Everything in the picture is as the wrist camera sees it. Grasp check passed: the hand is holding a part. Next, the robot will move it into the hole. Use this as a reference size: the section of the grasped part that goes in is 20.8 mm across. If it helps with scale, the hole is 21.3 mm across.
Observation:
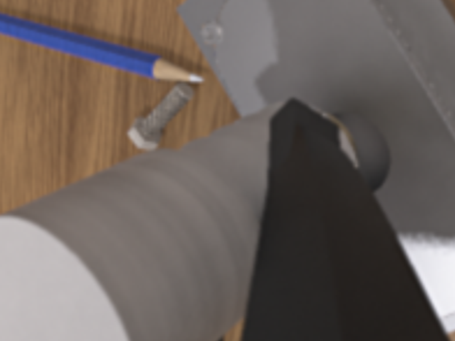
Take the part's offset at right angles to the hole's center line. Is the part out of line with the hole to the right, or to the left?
left

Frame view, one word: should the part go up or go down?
down
